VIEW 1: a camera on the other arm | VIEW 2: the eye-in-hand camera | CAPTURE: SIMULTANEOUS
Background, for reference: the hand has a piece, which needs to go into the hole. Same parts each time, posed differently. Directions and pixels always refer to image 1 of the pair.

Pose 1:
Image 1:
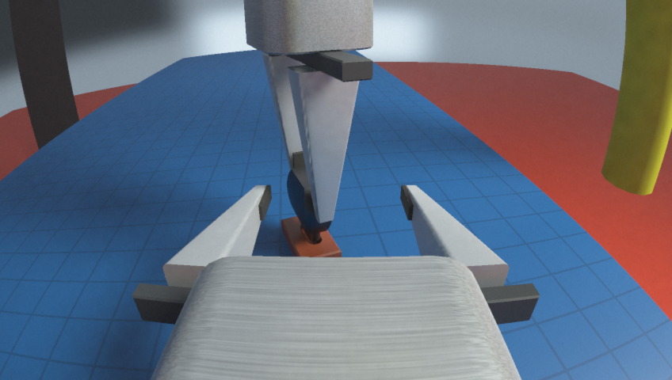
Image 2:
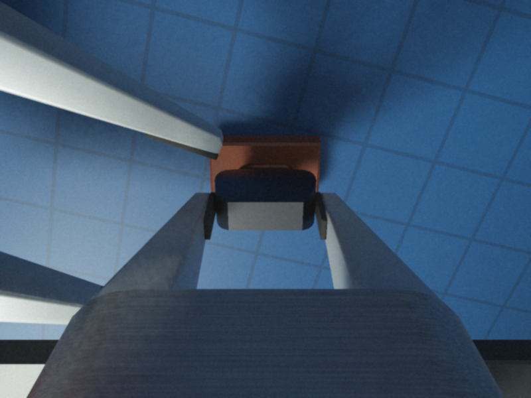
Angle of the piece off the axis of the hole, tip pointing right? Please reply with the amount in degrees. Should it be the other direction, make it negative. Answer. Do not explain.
0
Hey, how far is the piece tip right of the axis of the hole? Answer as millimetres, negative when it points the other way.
0
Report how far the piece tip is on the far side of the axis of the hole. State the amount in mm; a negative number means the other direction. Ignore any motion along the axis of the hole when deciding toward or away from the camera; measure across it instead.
0
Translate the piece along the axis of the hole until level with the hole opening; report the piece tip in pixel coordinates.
x=310, y=233

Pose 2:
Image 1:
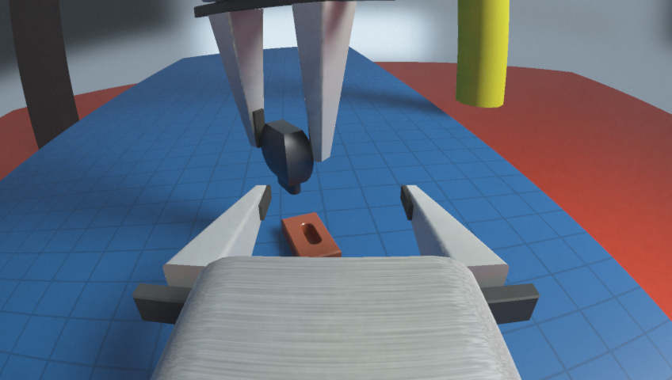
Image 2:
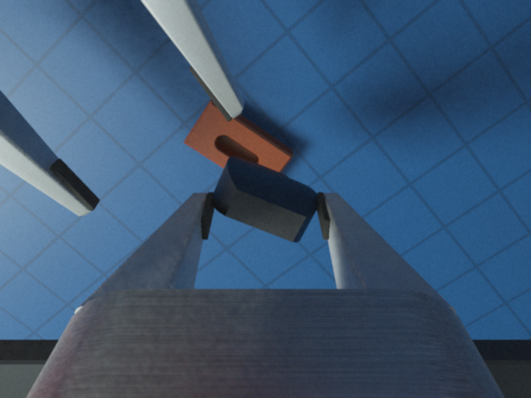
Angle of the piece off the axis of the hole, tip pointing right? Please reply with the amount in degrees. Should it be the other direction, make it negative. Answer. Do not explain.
1
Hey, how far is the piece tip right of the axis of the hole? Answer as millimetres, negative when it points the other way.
-9
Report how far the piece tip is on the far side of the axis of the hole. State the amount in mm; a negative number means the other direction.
7
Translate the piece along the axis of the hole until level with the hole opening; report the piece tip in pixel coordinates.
x=293, y=226

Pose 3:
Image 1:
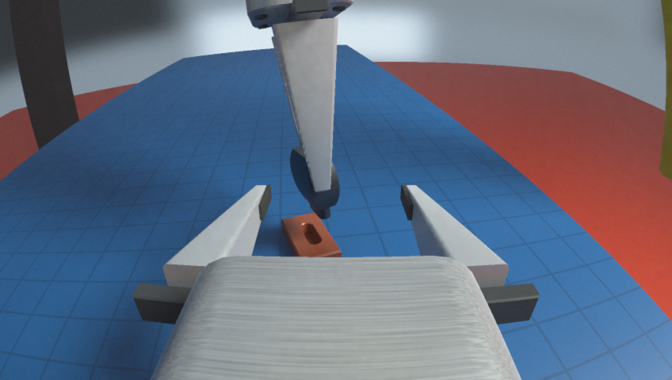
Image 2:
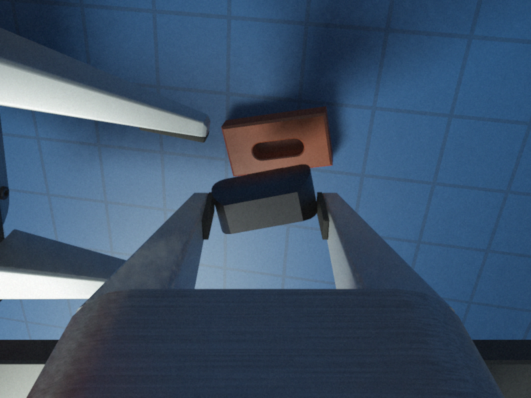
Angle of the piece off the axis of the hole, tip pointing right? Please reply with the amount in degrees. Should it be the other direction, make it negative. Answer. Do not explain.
8
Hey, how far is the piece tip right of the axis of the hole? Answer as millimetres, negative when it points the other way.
6
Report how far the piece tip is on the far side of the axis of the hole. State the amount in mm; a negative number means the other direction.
-1
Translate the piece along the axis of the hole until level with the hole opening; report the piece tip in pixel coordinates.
x=321, y=233

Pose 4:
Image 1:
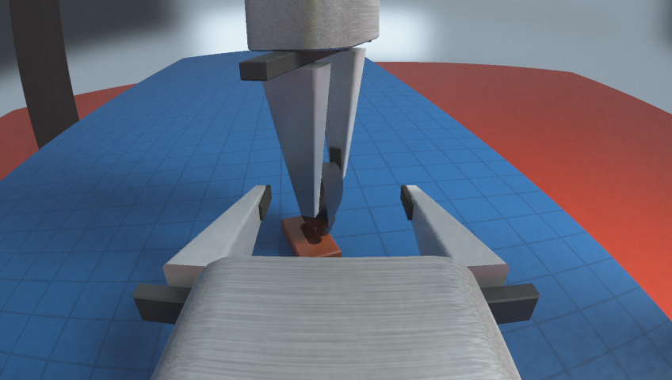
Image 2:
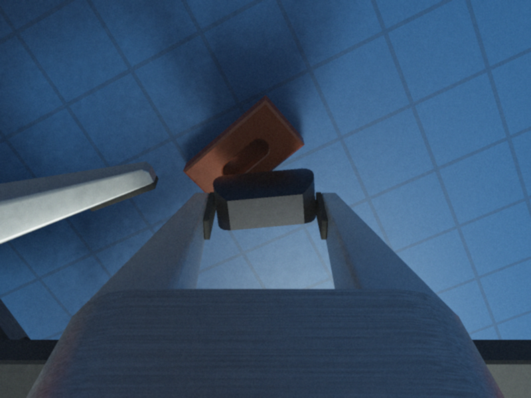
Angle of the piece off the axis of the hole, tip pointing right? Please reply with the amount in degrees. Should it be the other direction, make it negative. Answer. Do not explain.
4
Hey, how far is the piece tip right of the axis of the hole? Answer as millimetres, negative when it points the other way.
8
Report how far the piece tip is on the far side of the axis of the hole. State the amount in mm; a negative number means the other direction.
3
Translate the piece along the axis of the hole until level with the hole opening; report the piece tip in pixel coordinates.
x=326, y=228
